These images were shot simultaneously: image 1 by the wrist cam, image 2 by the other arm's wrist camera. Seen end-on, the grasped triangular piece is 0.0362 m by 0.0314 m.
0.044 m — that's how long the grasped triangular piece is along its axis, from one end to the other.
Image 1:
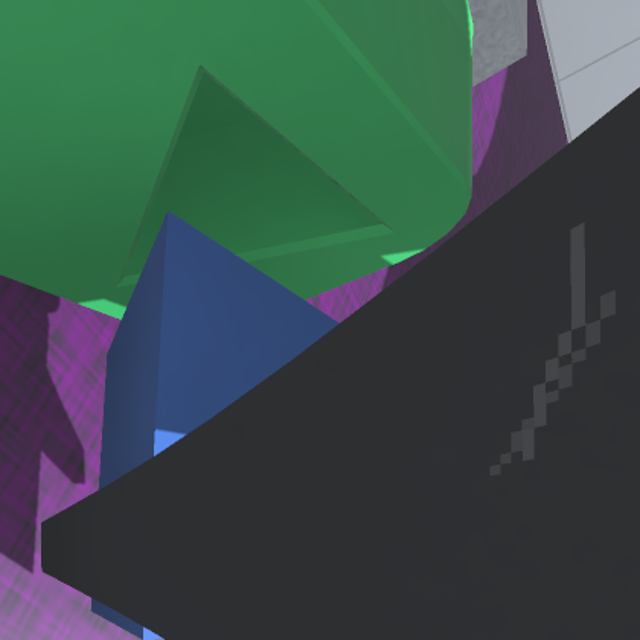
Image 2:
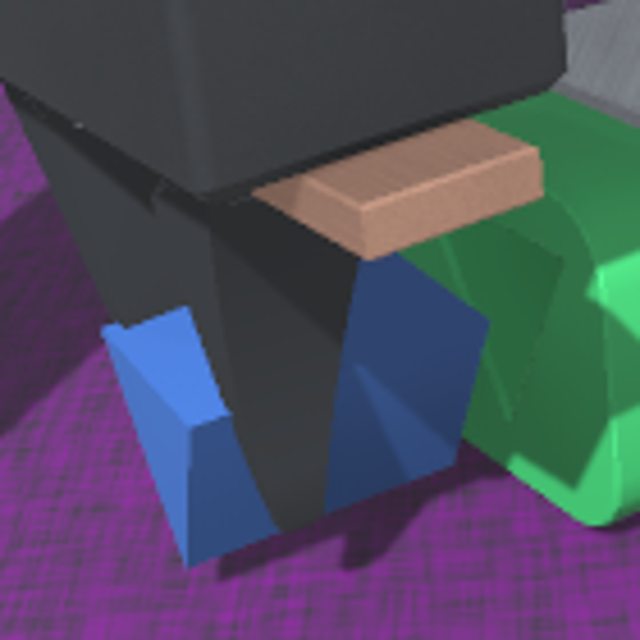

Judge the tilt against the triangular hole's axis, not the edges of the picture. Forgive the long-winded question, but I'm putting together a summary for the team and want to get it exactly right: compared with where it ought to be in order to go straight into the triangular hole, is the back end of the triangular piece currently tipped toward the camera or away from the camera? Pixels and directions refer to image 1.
Toward

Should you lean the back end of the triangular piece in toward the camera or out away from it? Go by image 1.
away

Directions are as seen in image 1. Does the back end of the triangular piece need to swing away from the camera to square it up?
Yes

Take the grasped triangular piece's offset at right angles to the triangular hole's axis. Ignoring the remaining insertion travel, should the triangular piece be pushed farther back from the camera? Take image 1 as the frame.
No.

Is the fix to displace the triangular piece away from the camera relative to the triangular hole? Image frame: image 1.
No

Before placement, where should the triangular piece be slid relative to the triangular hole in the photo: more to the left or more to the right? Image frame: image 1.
It should be slid more to the right.

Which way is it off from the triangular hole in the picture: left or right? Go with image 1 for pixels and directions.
Left

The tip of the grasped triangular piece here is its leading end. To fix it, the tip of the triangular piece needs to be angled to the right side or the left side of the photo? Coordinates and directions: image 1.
It needs to be angled to the left side.

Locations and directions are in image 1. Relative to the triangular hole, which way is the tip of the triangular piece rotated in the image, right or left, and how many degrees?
Right, 2 degrees

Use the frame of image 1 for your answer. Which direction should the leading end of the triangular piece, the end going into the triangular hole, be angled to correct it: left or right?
left
